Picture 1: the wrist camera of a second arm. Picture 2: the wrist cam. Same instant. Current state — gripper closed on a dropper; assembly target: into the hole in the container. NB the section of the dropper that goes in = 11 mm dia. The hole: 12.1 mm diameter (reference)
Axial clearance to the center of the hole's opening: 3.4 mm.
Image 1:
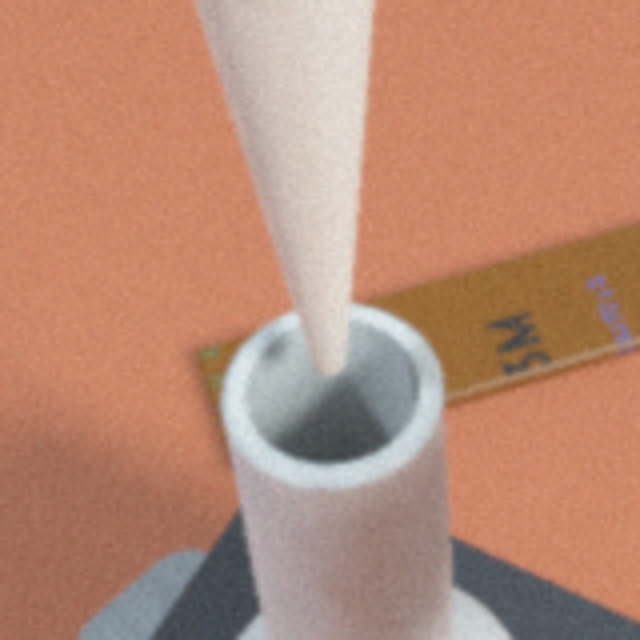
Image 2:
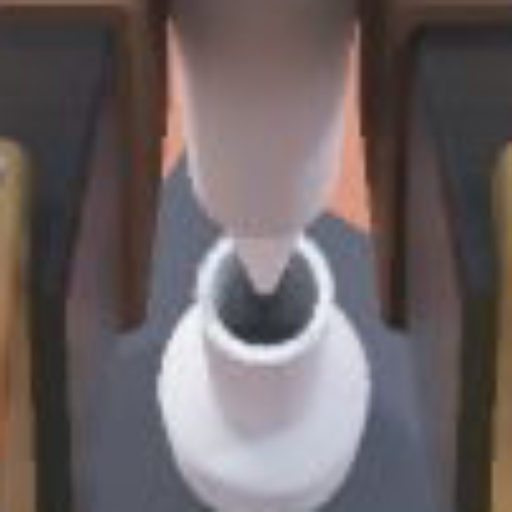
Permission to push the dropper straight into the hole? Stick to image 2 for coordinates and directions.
Yes. It's lined up and straight, so slide it straight in.
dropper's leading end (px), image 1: (329, 362)
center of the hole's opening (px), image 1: (332, 390)
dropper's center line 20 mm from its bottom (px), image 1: (306, 172)
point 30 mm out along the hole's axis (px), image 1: (297, 99)
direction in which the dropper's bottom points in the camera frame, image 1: [0.01, 0.63, 0.78]
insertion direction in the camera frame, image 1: [0.01, 0.63, 0.78]
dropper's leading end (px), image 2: (264, 284)
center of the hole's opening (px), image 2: (264, 291)
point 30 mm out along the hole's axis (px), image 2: (265, 214)
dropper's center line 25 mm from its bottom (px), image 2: (264, 220)
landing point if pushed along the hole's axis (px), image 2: (264, 291)
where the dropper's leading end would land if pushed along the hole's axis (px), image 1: (332, 390)
